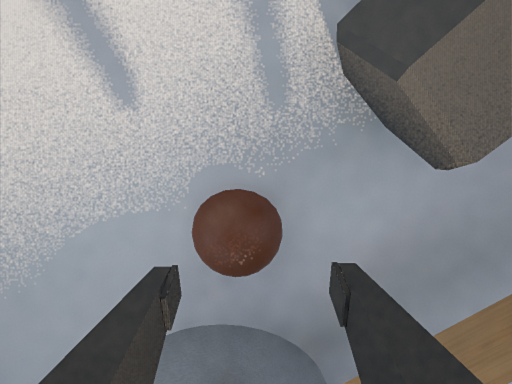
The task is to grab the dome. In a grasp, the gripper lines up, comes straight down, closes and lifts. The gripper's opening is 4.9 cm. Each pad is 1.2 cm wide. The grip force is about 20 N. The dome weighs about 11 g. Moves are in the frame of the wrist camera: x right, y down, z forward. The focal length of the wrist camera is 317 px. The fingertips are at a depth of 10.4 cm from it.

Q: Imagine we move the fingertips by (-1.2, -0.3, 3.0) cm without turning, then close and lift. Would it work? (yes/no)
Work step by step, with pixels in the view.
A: Open fingertips: (169, 252) and (285, 250)
Their height above the table: 1.4 cm
Way in: clear.
The fingers overlap it by 0.6 cm from their tips.
They meet a corner or a slope.
That's too steep for friction to hold.
Answer: no

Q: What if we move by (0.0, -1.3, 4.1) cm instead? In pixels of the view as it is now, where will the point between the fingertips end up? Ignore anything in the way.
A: (255, 224)
